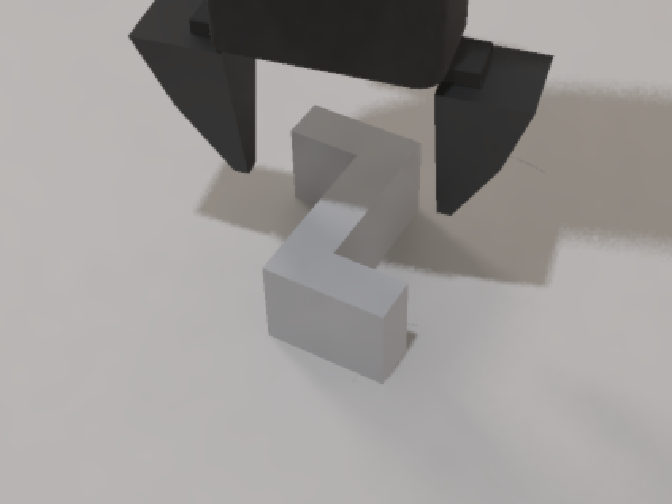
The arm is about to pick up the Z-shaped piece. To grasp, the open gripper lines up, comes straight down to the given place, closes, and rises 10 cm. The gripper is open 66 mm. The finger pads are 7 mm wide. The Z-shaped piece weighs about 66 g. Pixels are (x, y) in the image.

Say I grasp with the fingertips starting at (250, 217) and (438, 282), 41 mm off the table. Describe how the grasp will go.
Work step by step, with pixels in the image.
Way in: clear.
Between the pads: nothing. They close 8 mm short of it.
Answer: The fingers miss it, and close on air.
